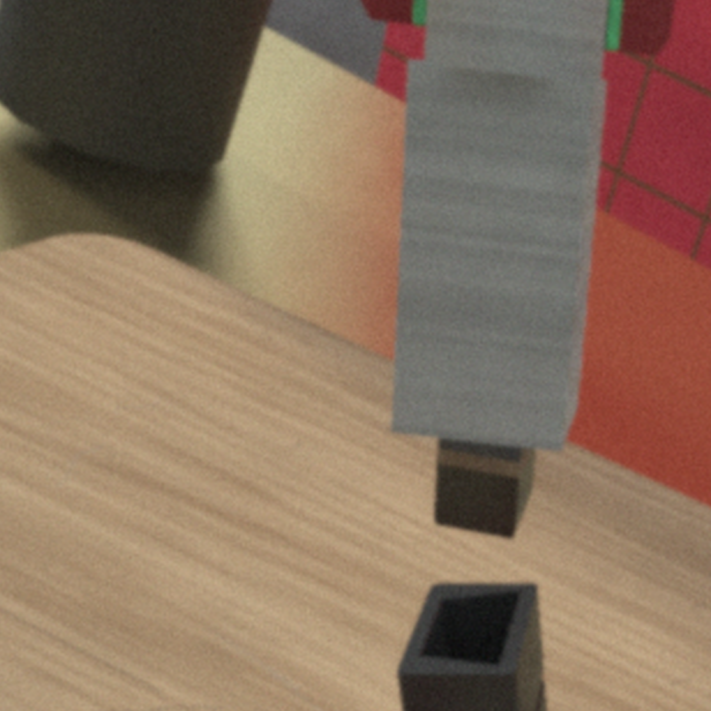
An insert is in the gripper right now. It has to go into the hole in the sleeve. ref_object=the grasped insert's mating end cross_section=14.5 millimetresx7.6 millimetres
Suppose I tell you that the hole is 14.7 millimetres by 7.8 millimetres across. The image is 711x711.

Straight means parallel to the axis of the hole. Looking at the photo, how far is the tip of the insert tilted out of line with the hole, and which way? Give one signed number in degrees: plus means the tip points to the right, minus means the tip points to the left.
-9°

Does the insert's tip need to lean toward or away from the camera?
It needs to lean away from the camera.

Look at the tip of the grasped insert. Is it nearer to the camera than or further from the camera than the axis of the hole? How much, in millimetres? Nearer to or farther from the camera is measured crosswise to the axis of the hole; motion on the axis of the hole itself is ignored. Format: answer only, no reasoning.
nearer, 1.4 mm

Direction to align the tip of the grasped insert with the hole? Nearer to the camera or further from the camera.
further
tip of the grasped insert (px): (483, 512)
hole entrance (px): (470, 626)
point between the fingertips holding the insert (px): (515, 38)
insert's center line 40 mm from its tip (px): (514, 68)
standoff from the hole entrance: 13.0 mm
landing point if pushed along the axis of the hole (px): (495, 630)
